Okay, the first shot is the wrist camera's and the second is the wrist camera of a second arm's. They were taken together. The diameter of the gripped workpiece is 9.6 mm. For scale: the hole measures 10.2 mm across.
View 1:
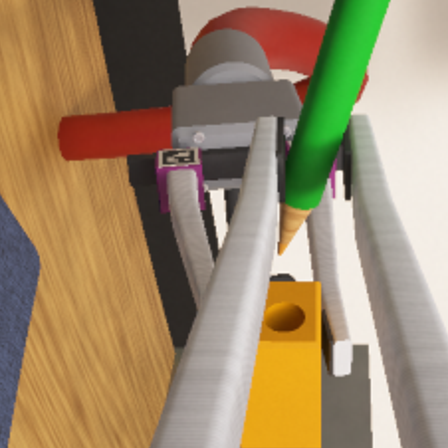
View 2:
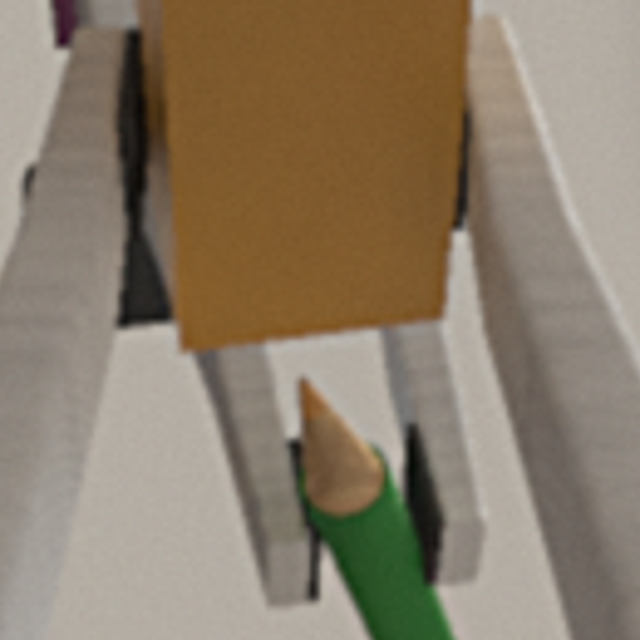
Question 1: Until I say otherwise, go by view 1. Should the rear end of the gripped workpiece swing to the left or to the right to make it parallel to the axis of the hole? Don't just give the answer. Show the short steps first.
Leading end at (279, 254)
50 mm back along its center line: (338, 74)
If it were straight, that would be at (271, 57)
The difference has a component of 65.2 px to the right
At about 5.23 px/mm, that's 65.2 / 5.23 = 12.5 mm
Its rear end leans asin(12.5 / 50) = 14° that way, so its leading end points to the left
Final answer: Left
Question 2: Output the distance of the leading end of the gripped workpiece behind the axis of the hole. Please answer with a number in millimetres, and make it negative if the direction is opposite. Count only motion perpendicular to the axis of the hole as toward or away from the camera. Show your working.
Leading end at (279, 254), hole at (284, 317)
Gap along the axis ≈ 19.4 mm
Pushed straight in, it lands at (282, 313)
Its miss has a component of 3.6 px away from the viewer
Scale that way ≈ 2.9 px/mm
Offset = 3.6 / 2.9 = 1.2 mm
Final answer: +1.2
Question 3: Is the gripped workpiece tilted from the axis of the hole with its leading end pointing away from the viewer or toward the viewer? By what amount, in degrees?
Away, 5°
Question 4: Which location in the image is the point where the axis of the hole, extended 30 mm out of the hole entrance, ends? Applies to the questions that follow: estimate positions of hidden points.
(280, 221)
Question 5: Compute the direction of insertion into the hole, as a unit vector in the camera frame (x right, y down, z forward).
[0.02, 0.82, 0.57]
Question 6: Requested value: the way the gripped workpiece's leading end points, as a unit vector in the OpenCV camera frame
[-0.24, 0.75, 0.62]
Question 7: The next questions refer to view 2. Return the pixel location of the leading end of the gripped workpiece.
(302, 380)
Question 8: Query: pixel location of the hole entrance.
(308, 226)
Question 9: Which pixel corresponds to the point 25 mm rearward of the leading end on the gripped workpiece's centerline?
(356, 507)
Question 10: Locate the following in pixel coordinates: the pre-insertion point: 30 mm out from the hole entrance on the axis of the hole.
(304, 439)
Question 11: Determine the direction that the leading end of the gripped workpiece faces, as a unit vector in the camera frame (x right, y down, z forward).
[-0.25, -0.63, -0.73]
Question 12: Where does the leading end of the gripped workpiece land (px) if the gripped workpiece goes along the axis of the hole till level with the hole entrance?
(304, 236)
